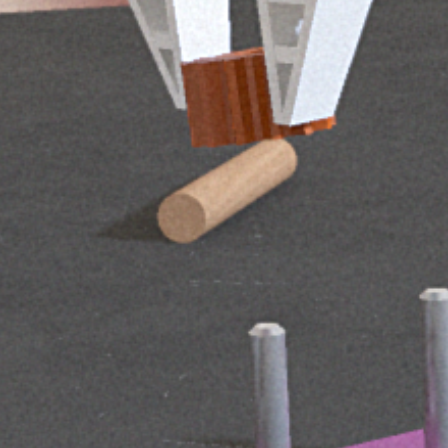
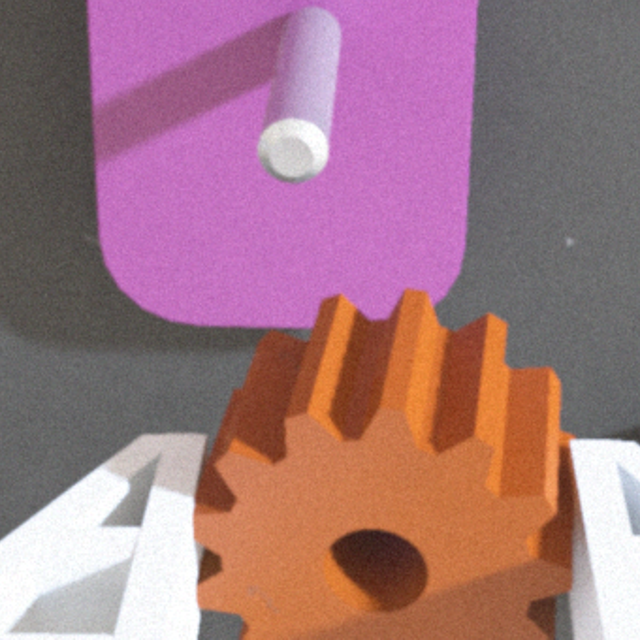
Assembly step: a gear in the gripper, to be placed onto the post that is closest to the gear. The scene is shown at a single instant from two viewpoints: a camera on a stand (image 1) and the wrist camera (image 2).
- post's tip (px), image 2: (291, 156)

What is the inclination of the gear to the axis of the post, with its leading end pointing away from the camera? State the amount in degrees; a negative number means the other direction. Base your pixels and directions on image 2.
-2
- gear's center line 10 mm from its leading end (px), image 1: (254, 73)

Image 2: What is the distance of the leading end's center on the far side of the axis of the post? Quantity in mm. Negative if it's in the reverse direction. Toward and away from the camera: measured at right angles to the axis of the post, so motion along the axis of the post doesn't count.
4.9

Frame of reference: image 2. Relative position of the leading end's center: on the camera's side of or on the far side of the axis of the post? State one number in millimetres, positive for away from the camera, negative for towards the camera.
4.9
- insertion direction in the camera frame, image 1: [0.07, 0.98, 0.20]
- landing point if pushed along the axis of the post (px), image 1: (272, 341)
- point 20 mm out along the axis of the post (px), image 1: (260, 208)
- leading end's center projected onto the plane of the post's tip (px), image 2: (401, 217)

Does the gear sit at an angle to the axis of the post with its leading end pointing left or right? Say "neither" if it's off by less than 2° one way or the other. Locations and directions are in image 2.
right

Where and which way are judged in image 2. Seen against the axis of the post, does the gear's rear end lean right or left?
left
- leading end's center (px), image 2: (400, 438)

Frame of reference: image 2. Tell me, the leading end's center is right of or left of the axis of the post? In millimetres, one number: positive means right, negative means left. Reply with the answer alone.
9.8

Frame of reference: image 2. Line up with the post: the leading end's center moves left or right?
left
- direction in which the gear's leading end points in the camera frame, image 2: [0.11, -0.41, 0.90]
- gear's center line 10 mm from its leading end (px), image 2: (382, 534)
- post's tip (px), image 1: (266, 325)
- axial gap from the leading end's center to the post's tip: 33.9 mm
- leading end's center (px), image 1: (263, 135)

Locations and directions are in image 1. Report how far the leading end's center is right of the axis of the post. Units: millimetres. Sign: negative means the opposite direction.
0.9

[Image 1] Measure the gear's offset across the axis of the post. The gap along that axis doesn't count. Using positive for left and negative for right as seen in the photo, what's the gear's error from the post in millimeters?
-0.9 mm

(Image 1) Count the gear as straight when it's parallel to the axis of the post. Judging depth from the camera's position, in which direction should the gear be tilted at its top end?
Toward the camera's position

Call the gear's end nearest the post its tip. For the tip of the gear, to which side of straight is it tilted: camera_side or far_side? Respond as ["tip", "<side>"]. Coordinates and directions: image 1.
["tip", "camera_side"]
